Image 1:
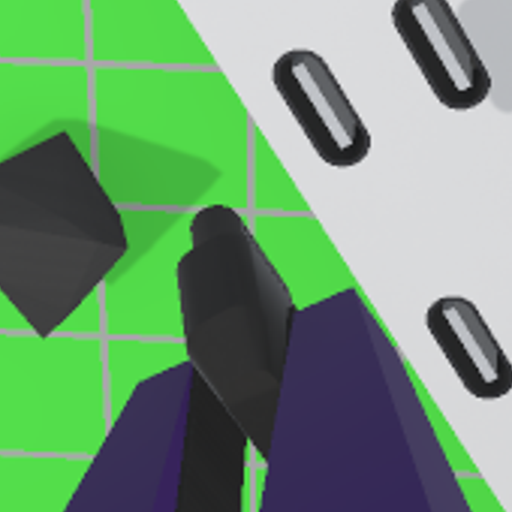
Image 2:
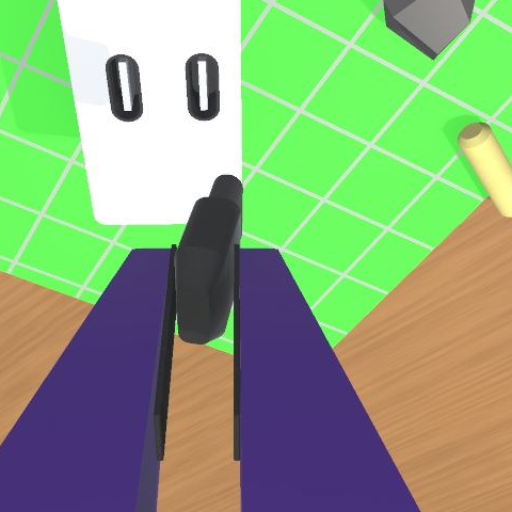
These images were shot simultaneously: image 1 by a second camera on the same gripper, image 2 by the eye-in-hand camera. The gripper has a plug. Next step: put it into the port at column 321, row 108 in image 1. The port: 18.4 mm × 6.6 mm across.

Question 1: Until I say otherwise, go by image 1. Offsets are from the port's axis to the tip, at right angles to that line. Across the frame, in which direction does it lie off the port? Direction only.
left
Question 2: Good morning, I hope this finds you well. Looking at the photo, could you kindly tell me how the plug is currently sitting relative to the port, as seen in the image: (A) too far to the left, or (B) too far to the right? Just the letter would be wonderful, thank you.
A
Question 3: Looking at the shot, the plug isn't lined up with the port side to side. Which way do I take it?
Right
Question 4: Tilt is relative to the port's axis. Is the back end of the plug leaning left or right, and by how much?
Right, 12°
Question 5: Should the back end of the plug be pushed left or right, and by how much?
Left, 12°
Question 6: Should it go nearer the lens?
Yes
